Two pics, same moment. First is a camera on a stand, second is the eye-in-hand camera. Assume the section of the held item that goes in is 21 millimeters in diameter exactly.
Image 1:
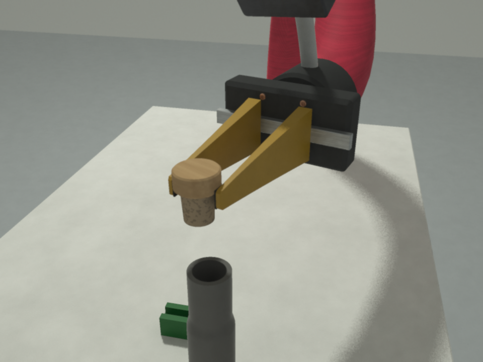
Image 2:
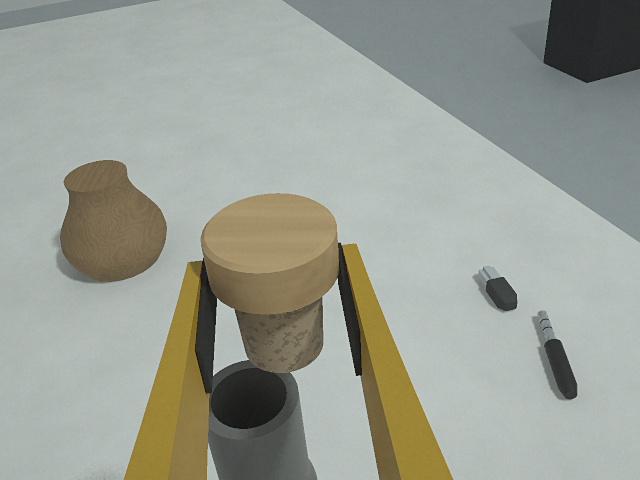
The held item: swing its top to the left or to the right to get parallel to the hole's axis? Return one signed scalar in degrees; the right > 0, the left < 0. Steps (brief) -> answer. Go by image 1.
Tip at (199, 218)
30 mm back along its center line: (196, 175)
If it were straight, that would be at (197, 175)
The difference has a component of 0.8 px to the left
At about 1.7 px/mm, that's 0.8 / 1.7 = 0.5 mm
Its top leans asin(0.5 / 30) = 1° that way, so its tip points to the right
Final answer: +1
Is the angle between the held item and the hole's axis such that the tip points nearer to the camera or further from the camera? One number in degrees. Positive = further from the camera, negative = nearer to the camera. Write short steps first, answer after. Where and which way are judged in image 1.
Tip at (199, 218)
30 mm back along its center line: (196, 175)
If it were straight, that would be at (197, 175)
The difference has a component of 0.0 px nearer to the camera
At about 0.78 px/mm, that's 0.0 / 0.78 = 0.0 mm
Its top leans asin(0.0 / 30) = 0° that way
Final answer: 0
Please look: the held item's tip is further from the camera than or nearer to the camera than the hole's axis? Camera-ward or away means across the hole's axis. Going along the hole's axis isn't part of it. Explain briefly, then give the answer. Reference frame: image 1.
Image 1: tip at (199, 218), hole at (209, 270)
Image 2: tip at (284, 343), hole at (248, 396)
Let g be the gap along the axis, d the offset away from image 1's camera, and s the offset to the right in image 1
s ≈ -5.1 mm
In image 1 it looks 32.2 mm out along the axis: 0.78 g + 0.62 d + 0.01 s = 32.2
In image 2 it looks 10.4 mm out along the axis: 0.66 g - 0.68 d - 0.33 s = 10.4
Solving: g = 29.1 mm, d = 15.4 mm
Final answer: further
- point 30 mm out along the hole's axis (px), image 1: (208, 230)
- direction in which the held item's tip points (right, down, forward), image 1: [0.01, 0.88, 0.48]
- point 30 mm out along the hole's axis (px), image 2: (232, 319)
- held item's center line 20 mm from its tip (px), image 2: (275, 280)
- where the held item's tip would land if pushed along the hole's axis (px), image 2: (295, 418)
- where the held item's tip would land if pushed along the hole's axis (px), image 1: (200, 256)
